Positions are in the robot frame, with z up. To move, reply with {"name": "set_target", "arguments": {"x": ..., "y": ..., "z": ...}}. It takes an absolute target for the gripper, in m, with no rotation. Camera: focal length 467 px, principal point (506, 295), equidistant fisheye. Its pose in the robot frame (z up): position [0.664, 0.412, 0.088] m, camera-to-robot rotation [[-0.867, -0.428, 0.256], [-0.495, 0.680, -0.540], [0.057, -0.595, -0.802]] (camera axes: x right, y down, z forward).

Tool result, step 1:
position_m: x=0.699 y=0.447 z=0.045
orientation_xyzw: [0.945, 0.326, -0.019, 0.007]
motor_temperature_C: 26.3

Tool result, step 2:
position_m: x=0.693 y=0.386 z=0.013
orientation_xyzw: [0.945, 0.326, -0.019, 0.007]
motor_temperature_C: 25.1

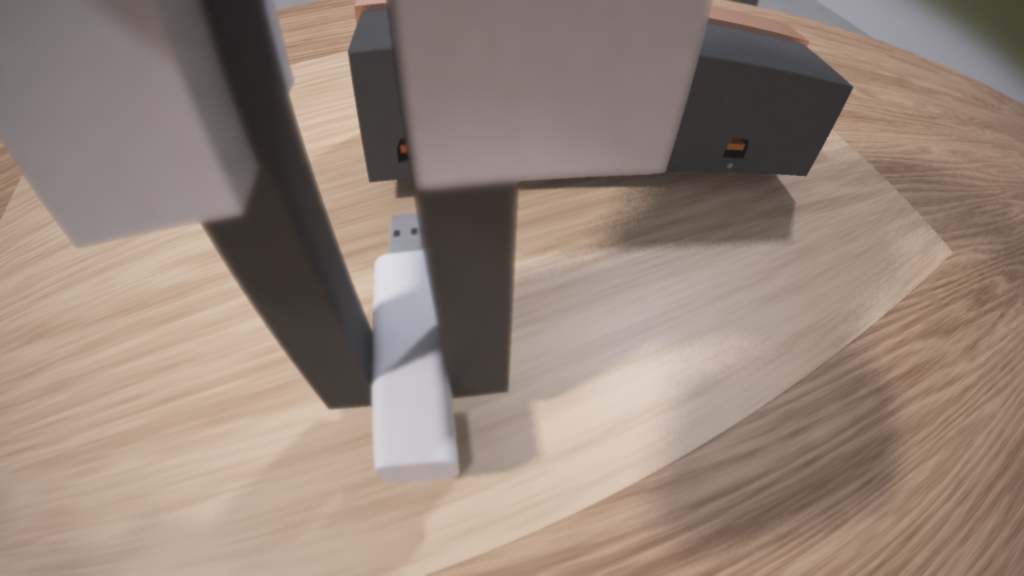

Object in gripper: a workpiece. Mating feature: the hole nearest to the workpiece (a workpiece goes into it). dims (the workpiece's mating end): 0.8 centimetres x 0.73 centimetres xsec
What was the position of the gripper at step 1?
x=0.699 y=0.447 z=0.045
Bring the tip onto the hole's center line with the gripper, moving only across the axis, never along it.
{"name": "set_target", "arguments": {"x": 0.692, "y": 0.385, "z": 0.013}}
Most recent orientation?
[0.945, 0.326, -0.019, 0.007]
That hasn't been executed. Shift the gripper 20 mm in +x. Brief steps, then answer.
Now at x=0.693 y=0.386 z=0.013
Move by x=0.020 y=0.000 z=0.000
x: 0.693 + 0.020 = 0.713
y: 0.386 + 0.000 = 0.386
z: 0.013 + 0.000 = 0.013
Answer: {"name": "set_target", "arguments": {"x": 0.713, "y": 0.386, "z": 0.013}}
